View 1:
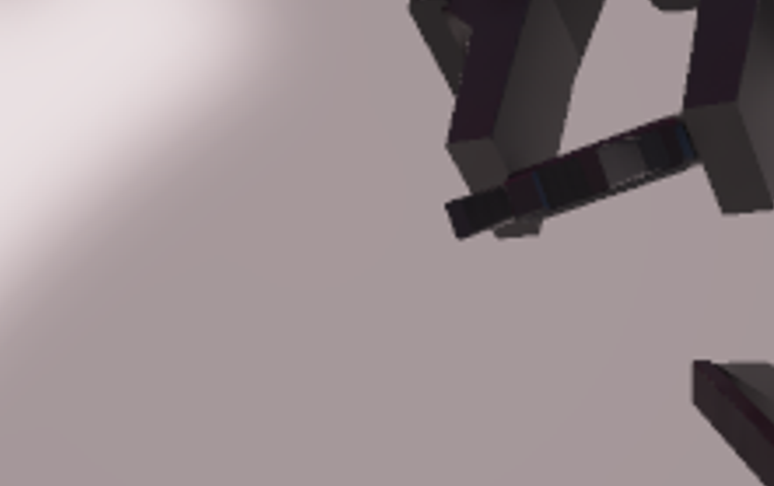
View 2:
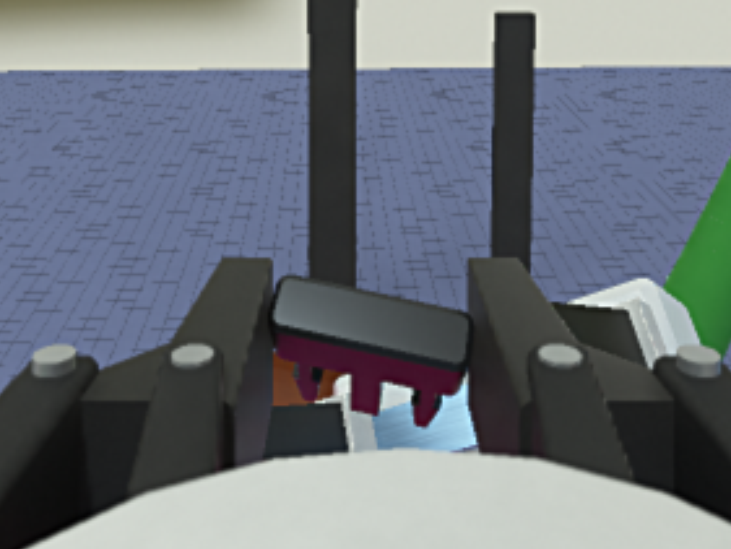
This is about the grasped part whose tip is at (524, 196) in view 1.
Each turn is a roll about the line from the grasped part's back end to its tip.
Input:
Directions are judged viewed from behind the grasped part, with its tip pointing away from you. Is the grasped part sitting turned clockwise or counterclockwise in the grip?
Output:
clockwise

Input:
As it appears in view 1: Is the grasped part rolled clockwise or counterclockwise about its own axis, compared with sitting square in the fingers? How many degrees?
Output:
counterclockwise, 12°
